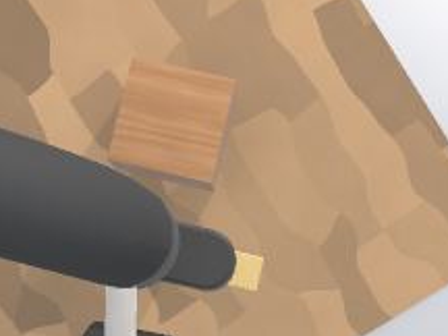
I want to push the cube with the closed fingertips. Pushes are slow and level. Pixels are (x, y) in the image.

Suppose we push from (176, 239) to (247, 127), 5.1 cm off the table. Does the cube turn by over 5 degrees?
Yes.
